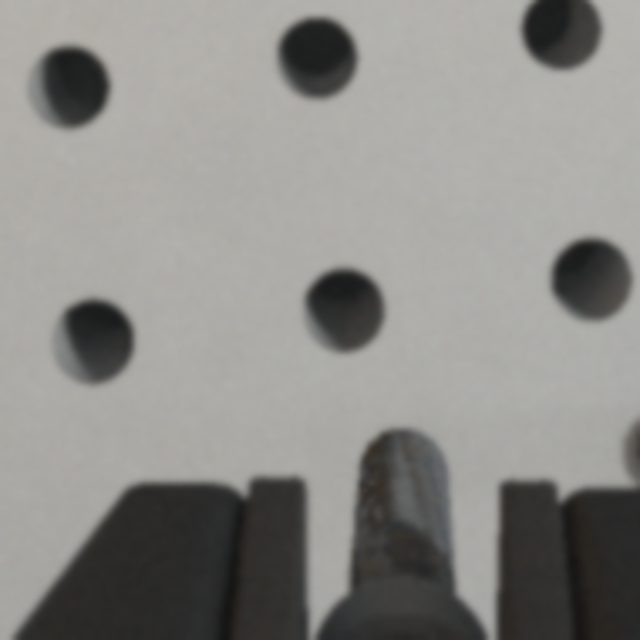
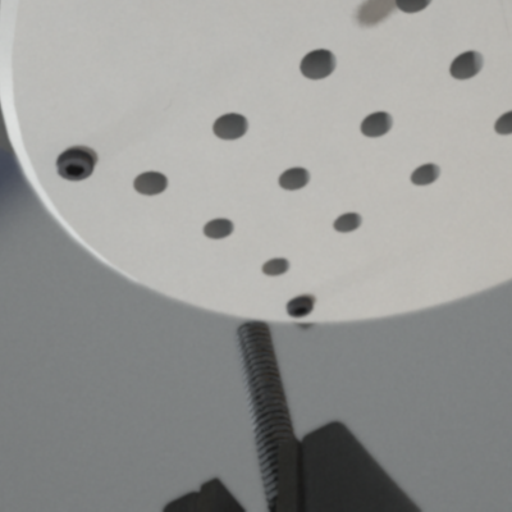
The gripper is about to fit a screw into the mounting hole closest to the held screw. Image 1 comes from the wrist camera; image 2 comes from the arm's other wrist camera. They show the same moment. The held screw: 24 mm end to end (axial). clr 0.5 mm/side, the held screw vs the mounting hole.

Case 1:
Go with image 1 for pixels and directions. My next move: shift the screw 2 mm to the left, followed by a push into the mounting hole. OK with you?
No. Swing the screw's rear end 3° to the right, pivoting on its leading end. Then make that move, and guide it straight in.
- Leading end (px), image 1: (403, 472)
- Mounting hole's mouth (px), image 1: (344, 310)
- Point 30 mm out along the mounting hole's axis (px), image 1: (353, 463)
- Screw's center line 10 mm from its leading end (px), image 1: (402, 557)
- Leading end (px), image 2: (251, 330)
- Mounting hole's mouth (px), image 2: (230, 126)
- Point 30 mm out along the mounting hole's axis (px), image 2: (266, 311)
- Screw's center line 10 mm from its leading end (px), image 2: (270, 416)
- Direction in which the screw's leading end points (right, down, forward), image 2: [-0.22, -0.65, 0.73]
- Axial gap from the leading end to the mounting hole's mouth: 31 mm
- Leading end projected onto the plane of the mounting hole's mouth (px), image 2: (218, 134)
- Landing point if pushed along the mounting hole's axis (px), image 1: (379, 309)
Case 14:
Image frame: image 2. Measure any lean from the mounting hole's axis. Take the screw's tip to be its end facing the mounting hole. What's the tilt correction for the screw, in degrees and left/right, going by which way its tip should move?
2° right
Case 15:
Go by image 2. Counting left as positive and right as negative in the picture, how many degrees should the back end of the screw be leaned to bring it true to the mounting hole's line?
2°
